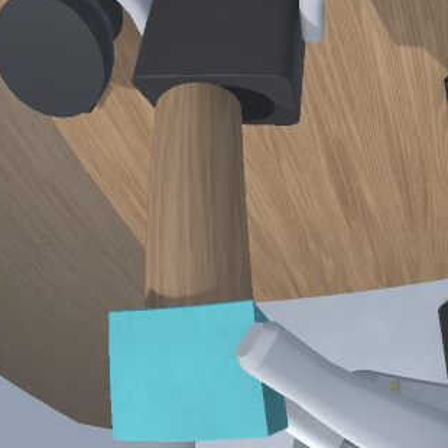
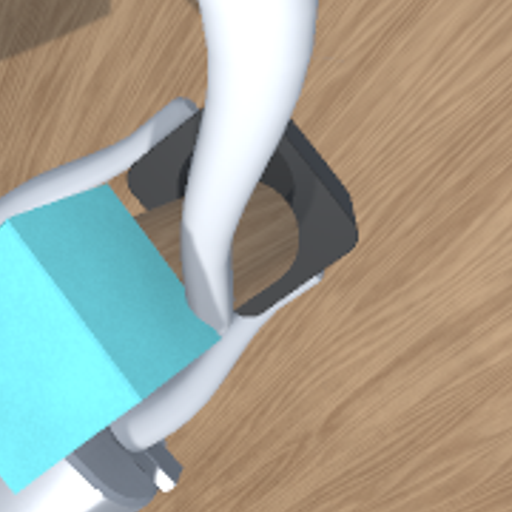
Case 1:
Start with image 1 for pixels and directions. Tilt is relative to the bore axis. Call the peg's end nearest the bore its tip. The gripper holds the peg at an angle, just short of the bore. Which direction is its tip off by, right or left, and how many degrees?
Left, 6 degrees

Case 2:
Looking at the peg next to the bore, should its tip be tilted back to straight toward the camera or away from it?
Its tip should be tilted back toward the camera.

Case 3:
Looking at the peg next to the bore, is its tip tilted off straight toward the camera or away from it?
Its tip is tilted off away from the camera.

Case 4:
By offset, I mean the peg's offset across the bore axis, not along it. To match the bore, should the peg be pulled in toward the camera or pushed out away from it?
Pushed out

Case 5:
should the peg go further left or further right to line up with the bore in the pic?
further right

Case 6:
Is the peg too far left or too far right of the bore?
left
